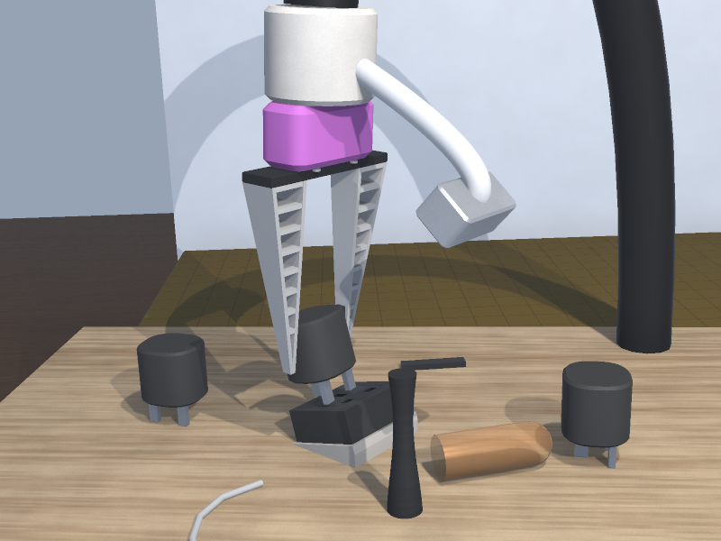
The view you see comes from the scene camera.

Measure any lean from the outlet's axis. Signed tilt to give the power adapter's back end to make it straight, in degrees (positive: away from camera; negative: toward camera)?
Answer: +5°
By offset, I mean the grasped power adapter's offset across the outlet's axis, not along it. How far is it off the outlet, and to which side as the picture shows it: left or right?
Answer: 11.9 mm to the left
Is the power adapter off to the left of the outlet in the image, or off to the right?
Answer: It's off to the left.
